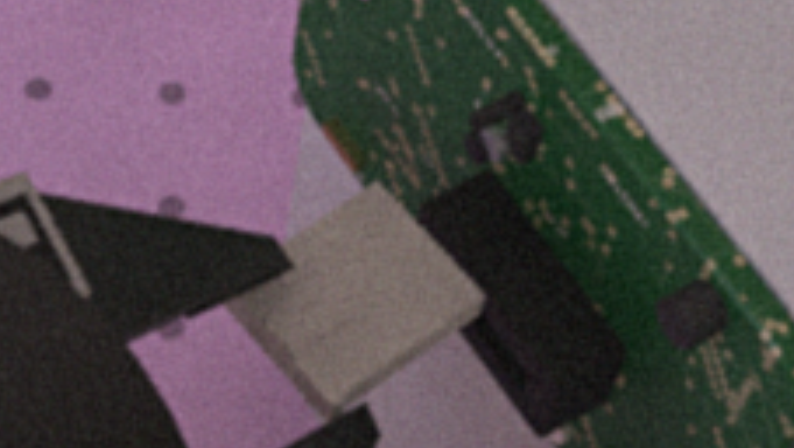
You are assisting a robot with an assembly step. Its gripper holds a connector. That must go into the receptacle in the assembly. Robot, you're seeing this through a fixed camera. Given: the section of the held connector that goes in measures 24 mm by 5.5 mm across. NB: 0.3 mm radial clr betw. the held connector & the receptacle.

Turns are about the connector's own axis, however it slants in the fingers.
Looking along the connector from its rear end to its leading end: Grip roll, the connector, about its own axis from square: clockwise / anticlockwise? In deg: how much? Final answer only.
Anticlockwise, 22°
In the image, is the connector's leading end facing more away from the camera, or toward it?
Away
